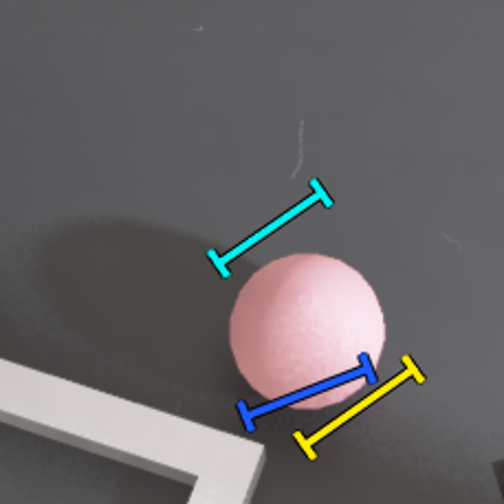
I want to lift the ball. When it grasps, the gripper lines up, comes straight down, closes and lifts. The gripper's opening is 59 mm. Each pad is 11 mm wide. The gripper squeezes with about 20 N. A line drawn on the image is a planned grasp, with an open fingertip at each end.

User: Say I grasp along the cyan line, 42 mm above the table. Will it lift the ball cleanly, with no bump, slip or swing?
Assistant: No
